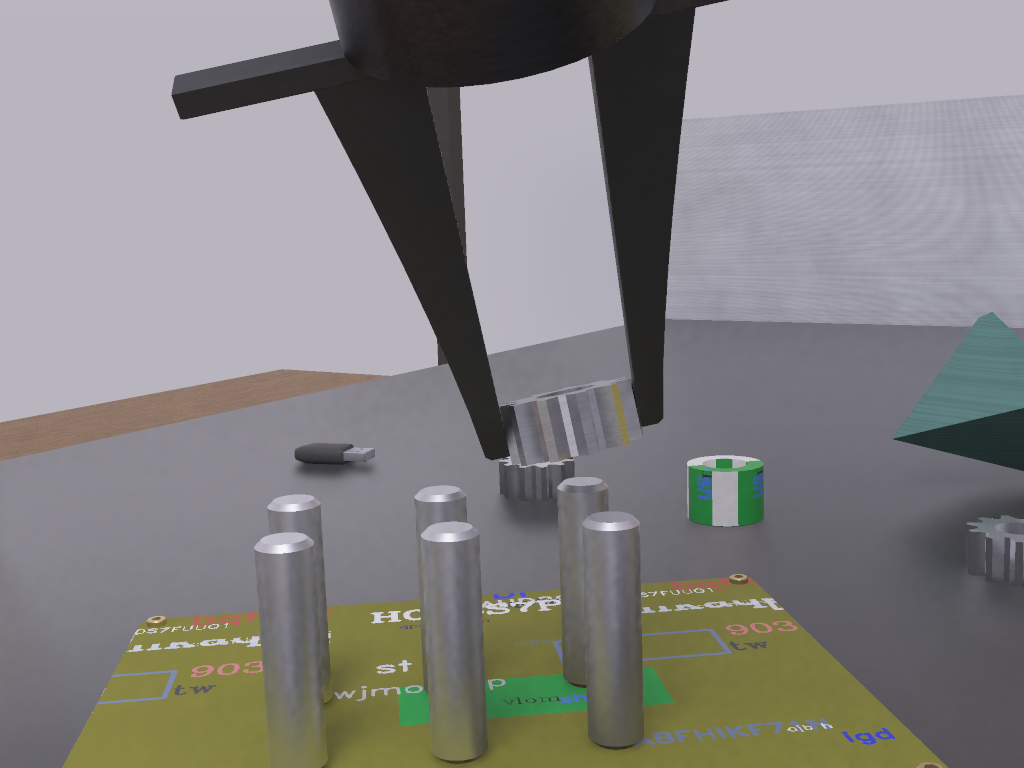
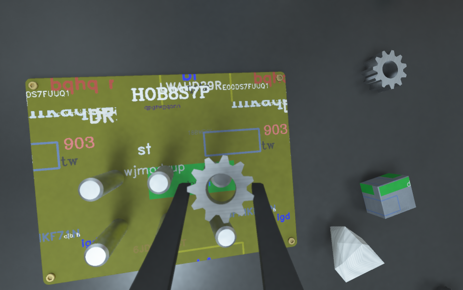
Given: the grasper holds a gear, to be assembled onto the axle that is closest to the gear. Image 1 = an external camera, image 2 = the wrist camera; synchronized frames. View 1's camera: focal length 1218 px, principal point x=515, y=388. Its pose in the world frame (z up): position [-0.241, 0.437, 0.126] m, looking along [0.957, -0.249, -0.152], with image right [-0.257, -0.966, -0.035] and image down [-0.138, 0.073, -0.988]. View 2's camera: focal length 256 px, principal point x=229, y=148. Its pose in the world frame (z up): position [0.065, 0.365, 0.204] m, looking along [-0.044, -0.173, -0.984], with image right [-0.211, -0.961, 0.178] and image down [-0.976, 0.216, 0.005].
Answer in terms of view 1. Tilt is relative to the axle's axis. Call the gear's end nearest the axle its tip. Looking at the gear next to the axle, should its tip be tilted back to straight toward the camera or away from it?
Its tip should be tilted back away from the camera.
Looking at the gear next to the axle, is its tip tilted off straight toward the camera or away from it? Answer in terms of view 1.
Its tip is tilted off toward the camera.
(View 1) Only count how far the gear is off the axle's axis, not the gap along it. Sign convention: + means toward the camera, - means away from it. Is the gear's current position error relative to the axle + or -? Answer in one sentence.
The error is +.
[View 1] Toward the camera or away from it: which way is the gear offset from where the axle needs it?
Toward
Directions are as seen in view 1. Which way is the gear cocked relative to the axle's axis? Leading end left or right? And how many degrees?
Right, 11°
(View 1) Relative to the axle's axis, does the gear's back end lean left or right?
Left
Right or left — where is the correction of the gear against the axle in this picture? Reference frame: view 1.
Right
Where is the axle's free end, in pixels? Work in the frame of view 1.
x=582, y=481
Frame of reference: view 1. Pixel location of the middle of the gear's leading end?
x=577, y=449
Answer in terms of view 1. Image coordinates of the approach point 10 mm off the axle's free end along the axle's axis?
x=581, y=442
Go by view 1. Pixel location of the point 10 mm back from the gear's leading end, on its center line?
x=569, y=410
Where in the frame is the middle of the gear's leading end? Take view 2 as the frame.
x=221, y=187
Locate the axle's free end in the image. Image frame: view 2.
x=221, y=176
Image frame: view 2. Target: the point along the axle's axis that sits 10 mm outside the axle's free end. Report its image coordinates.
x=224, y=179
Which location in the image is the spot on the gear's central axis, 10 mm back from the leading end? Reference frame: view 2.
x=221, y=188
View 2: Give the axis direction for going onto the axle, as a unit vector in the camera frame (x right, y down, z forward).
[-0.18, -0.01, 0.98]
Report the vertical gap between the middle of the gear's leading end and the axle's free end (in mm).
9.0 mm
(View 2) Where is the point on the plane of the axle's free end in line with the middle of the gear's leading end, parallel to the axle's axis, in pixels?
x=219, y=185
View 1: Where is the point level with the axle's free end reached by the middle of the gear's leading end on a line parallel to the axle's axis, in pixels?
x=578, y=485
